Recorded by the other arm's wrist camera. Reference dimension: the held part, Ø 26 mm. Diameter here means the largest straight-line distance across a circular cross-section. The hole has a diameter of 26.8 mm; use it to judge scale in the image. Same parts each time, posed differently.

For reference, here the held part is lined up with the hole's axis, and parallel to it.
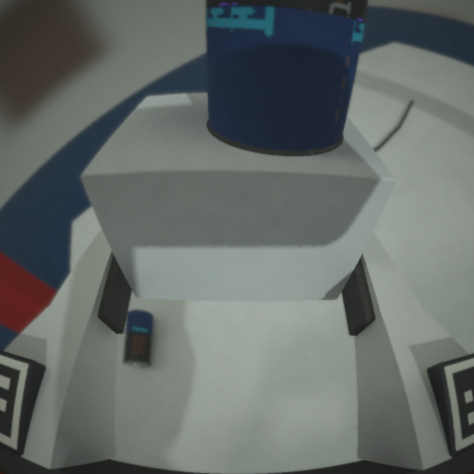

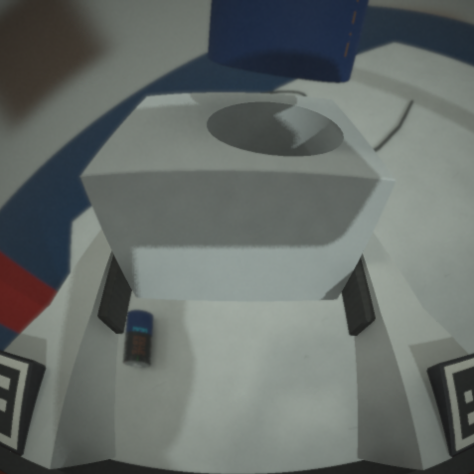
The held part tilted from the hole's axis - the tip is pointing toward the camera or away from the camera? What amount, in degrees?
1° toward
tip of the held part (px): (279, 63)
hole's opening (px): (275, 123)

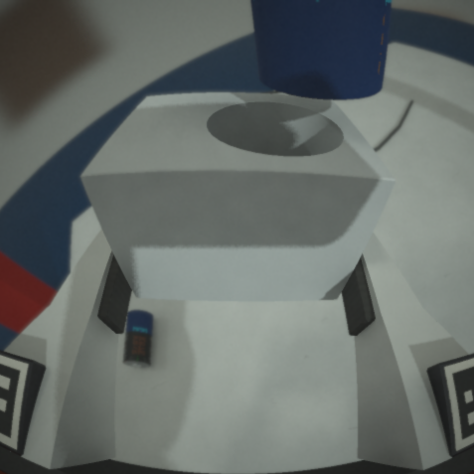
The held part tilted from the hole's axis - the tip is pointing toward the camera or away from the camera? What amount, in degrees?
7° away
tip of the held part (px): (320, 77)
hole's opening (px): (275, 123)

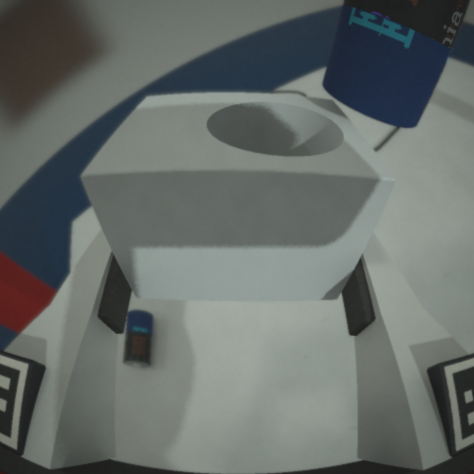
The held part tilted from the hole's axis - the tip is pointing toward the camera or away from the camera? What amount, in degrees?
4° away
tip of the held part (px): (370, 101)
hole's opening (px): (275, 123)
